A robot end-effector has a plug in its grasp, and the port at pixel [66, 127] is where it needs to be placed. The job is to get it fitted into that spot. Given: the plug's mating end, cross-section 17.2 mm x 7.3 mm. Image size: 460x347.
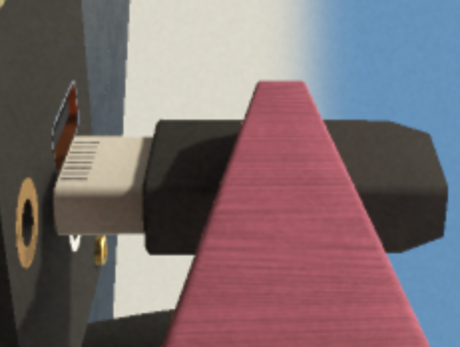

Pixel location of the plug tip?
(65,183)
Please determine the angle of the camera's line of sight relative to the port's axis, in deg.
79°
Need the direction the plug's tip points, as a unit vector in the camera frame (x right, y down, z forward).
[-1.00, -0.01, -0.09]
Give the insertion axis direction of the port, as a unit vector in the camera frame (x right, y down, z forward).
[-1.00, 0.00, -0.09]
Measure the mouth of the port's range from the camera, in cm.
14.2 cm
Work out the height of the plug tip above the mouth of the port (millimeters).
1.2 mm
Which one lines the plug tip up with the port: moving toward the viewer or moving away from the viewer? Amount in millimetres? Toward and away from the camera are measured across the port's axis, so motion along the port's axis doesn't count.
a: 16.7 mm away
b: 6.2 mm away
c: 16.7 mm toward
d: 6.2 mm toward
b
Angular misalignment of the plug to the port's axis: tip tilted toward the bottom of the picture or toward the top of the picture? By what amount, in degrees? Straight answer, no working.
0°
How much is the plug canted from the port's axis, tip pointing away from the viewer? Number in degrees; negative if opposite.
0
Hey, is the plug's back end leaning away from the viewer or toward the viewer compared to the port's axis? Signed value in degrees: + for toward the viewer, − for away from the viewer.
0
